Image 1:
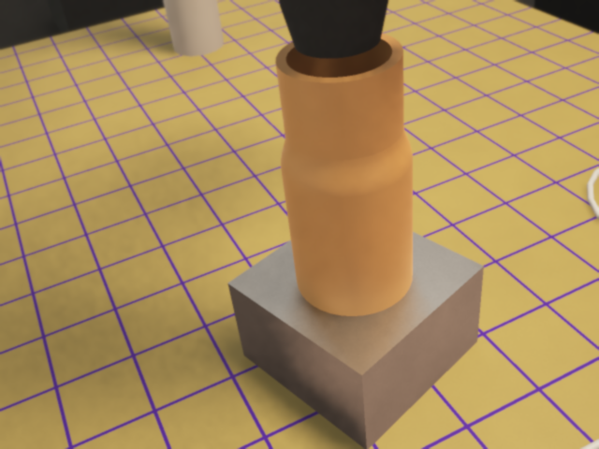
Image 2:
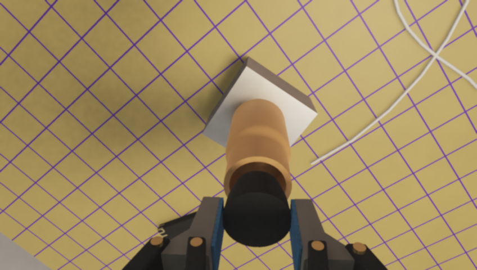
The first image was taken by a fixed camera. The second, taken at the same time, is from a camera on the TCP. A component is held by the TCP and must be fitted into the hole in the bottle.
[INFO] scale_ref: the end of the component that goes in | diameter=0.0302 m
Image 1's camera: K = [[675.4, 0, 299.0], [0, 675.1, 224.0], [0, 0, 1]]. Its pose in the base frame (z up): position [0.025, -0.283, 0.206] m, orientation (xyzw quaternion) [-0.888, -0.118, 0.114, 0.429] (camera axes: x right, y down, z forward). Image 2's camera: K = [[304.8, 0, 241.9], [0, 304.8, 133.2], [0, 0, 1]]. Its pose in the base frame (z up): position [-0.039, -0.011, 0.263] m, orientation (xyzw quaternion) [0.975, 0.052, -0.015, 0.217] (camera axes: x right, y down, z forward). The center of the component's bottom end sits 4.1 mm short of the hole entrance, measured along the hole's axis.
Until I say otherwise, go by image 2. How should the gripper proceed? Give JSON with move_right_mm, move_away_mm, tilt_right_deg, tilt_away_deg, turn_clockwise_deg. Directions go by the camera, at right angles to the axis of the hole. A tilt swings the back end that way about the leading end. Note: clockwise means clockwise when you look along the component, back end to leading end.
{"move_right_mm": 0.2, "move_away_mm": 0.1, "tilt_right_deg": 0, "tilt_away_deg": 0, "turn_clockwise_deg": 0}
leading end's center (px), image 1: (337, 40)
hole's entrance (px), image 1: (338, 53)
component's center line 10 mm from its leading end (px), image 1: (334, 5)
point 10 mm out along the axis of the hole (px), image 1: (336, 20)
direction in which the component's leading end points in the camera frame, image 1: [0.10, 0.79, 0.60]
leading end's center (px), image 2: (257, 190)
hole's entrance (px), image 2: (257, 186)
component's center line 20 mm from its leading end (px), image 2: (256, 215)
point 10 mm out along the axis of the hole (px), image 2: (257, 197)
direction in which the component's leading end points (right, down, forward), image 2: [0.05, -0.42, 0.91]
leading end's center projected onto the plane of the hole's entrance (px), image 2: (257, 186)
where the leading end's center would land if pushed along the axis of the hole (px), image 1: (338, 53)
